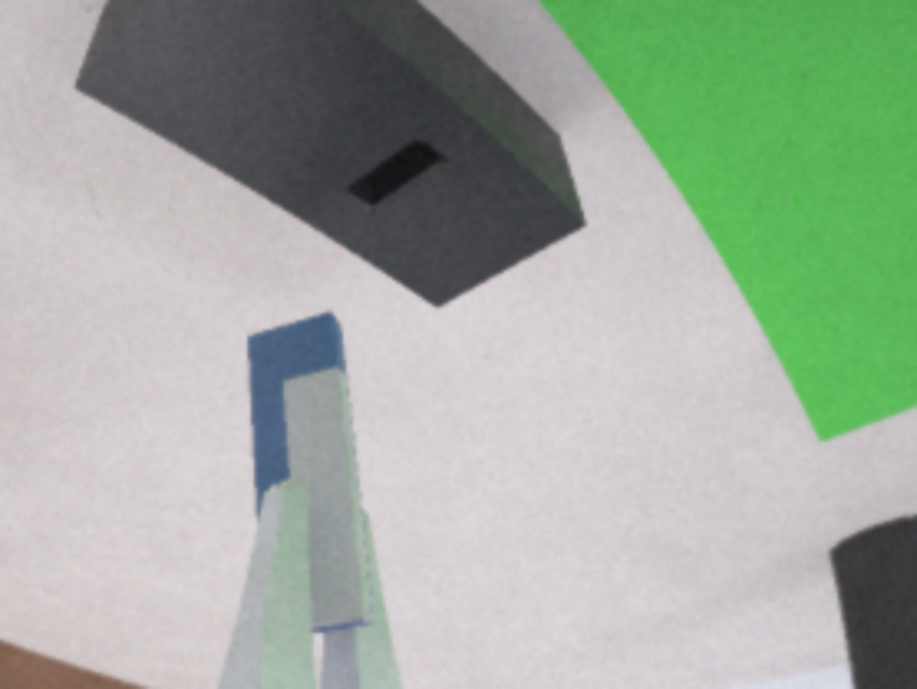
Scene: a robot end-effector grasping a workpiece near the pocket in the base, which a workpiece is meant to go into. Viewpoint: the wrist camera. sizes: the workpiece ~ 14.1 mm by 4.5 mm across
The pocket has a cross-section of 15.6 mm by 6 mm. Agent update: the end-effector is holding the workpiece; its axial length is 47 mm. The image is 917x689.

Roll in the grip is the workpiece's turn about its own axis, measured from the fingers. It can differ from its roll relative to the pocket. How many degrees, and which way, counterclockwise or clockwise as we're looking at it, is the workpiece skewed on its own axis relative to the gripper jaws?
25 degrees clockwise

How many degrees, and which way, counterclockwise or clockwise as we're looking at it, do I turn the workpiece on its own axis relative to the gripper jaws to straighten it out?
25 degrees counterclockwise

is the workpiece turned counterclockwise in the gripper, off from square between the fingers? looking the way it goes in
no

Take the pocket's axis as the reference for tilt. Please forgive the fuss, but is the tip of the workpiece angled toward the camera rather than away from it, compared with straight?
Yes

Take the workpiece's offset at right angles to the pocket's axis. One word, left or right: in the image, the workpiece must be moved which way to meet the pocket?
right

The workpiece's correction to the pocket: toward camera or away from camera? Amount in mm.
Toward camera, 12.0 mm.

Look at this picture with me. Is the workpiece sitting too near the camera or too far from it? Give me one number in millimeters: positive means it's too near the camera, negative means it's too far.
-12.0 mm

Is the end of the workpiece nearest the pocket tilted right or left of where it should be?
left

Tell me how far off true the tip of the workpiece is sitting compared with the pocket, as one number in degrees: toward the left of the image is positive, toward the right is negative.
5°

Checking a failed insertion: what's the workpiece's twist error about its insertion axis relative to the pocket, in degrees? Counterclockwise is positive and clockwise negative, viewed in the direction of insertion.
-25°

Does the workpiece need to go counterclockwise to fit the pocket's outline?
Yes

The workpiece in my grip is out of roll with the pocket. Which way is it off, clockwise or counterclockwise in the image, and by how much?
Clockwise, by 25°.
